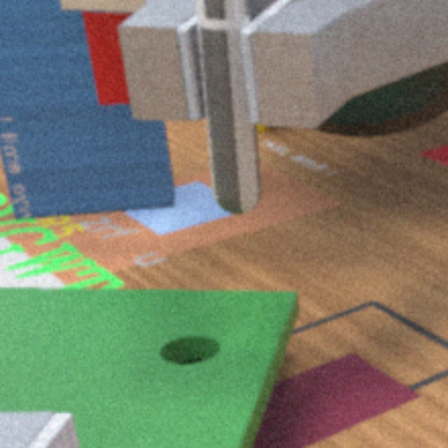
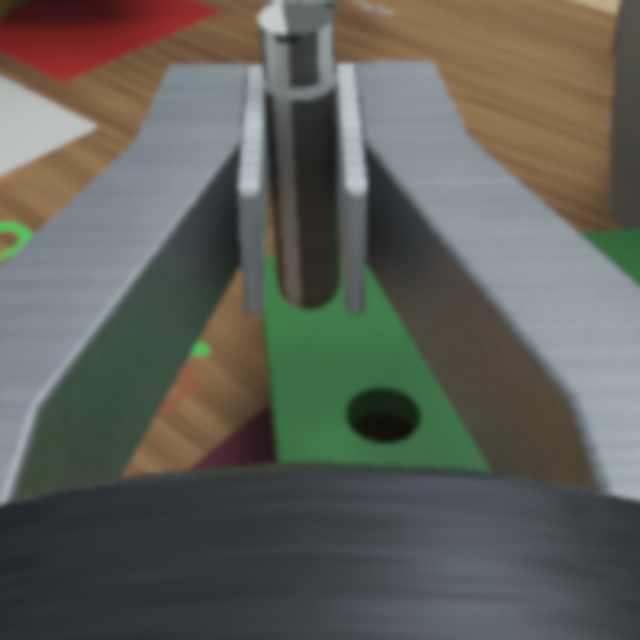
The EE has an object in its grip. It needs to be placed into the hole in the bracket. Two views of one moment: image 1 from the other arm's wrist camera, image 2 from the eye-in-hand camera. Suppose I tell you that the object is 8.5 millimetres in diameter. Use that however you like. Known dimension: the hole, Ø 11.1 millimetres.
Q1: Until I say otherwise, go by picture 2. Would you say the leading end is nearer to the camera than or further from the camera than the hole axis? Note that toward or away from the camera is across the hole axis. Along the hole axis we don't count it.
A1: nearer

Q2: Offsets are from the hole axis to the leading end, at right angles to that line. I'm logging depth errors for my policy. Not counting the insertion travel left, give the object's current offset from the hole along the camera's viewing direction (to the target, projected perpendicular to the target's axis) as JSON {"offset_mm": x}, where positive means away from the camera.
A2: {"offset_mm": -6}

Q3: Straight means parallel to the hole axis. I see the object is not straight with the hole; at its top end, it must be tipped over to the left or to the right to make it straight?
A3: It must be tipped to the right.

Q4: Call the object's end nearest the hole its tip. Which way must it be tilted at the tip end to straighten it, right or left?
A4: left

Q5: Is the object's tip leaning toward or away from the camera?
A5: It's leaning away from the camera.
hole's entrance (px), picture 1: (190, 349)
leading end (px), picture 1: (238, 212)
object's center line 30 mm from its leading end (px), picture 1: (225, 44)
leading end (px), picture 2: (310, 301)
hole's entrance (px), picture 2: (383, 414)
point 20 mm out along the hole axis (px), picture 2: (386, 307)
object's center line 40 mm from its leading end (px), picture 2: (296, 31)
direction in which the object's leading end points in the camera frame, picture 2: [0.04, 0.88, 0.47]
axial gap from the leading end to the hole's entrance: 26 mm
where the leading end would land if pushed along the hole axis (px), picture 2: (311, 446)
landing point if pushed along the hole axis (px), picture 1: (254, 338)

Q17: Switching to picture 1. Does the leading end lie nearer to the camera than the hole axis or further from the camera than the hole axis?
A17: further

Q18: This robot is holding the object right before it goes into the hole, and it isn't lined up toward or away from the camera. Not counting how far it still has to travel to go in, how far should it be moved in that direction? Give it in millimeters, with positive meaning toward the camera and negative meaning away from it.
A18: +2 mm
